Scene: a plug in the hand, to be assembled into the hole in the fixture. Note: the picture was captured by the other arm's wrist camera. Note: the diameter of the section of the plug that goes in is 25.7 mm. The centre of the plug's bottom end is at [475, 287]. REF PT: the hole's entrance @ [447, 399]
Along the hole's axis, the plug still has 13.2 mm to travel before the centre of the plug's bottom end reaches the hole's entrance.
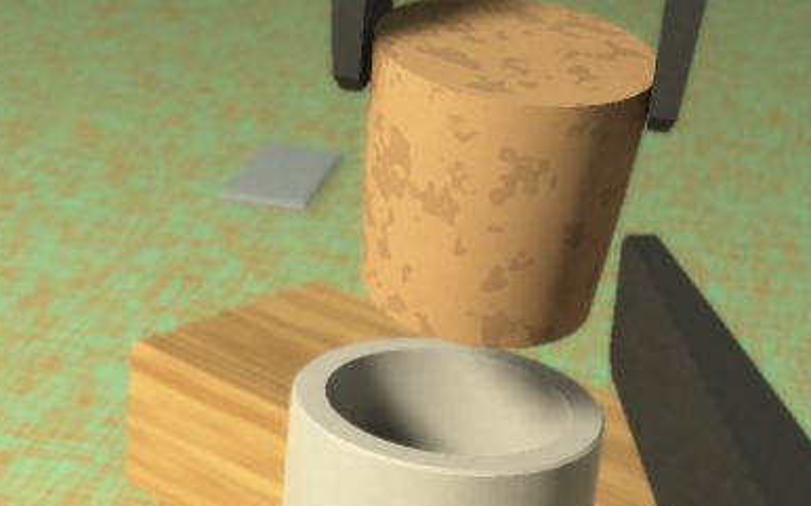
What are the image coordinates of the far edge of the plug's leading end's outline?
[481, 235]

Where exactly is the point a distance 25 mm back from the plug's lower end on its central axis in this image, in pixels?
[513, 62]

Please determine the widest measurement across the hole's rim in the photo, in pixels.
248 px

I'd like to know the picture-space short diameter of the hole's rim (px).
103 px

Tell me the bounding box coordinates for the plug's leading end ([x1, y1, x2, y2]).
[362, 233, 590, 348]

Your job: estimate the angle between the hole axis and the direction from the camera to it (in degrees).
65.4°

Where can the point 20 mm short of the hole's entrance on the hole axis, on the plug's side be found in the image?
[467, 220]

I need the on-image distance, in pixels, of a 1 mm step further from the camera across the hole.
4.0

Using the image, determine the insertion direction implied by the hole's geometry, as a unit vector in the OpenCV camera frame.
[-0.06, 0.94, 0.33]

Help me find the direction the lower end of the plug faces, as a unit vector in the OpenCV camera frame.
[-0.08, 0.88, 0.47]

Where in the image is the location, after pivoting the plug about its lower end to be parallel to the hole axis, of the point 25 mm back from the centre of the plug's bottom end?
[502, 50]

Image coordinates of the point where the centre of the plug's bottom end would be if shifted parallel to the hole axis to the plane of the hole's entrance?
[462, 404]

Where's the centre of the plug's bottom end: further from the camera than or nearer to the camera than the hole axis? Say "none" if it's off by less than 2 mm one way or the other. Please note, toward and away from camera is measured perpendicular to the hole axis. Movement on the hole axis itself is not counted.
none

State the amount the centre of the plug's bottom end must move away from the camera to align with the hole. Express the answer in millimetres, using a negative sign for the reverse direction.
0.9

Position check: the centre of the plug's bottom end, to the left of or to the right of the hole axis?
right

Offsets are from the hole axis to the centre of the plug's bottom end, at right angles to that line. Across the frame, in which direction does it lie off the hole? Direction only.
right

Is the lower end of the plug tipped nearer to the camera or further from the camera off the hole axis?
further

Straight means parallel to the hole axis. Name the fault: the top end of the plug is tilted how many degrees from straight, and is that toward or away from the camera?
8.0 degrees toward the camera

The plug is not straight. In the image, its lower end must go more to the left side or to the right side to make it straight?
right

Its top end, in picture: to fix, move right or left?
left
